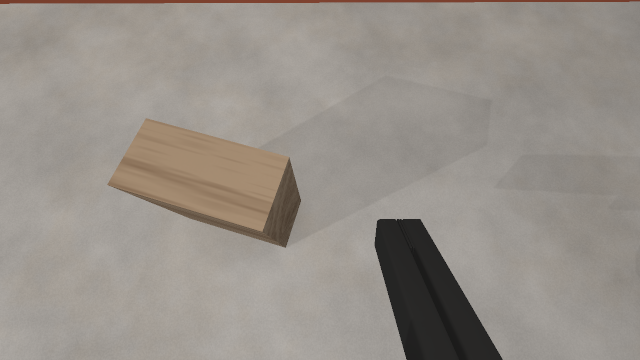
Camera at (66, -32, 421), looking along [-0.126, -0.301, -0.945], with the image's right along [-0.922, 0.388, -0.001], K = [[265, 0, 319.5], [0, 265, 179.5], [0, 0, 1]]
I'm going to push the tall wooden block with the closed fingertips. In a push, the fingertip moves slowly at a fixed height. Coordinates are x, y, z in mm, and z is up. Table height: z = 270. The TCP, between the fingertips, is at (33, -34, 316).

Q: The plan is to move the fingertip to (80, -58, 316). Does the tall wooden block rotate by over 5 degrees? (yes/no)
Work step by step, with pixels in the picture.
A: The push goes from (397, 232) to (264, 223).
In the picture, it goes mostly left.
The center of mass is at (228, 194). Projected to the push's height, it's at (217, 185).
The push's line passes below the center of mass.
Pushing left, below the center of mass, turns it clockwise.
Answer: yes
